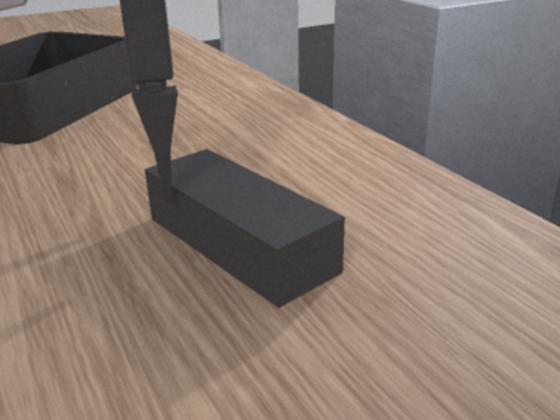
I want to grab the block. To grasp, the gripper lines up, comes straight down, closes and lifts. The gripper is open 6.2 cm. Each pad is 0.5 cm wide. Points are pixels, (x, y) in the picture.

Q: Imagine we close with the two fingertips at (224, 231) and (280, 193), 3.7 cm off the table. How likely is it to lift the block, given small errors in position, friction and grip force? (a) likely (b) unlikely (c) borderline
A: c
